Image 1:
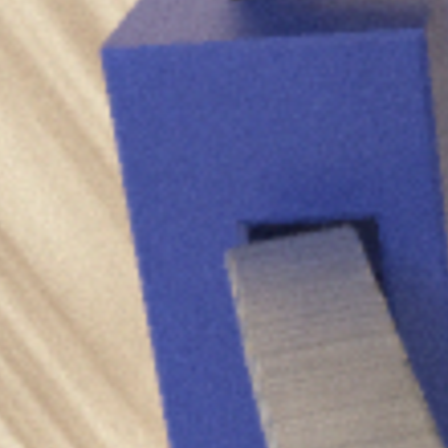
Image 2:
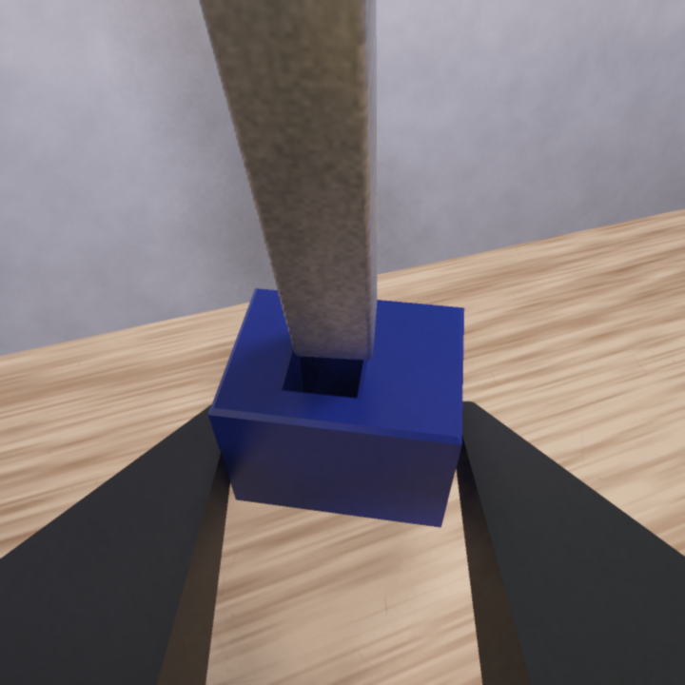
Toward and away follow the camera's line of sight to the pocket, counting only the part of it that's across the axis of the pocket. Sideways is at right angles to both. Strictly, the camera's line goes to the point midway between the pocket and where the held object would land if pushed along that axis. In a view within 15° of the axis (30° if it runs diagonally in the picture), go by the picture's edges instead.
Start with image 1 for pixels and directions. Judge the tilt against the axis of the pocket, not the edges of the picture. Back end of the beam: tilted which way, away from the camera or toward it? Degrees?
Toward the camera, 6°
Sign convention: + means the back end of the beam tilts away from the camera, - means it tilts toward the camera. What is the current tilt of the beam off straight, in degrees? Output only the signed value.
-6
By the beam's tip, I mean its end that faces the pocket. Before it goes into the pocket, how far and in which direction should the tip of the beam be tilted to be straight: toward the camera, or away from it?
6° toward the camera
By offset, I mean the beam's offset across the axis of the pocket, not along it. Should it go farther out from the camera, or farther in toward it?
Farther out from the camera, 1.5 mm.
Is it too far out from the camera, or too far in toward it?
Too far in toward the camera, 1.5 mm.
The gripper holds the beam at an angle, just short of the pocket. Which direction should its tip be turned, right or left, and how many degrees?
Right, 12 degrees
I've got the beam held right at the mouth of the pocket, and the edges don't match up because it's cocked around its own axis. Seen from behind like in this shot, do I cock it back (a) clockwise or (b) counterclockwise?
a
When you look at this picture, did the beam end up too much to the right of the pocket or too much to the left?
left
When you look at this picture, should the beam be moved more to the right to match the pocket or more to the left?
right
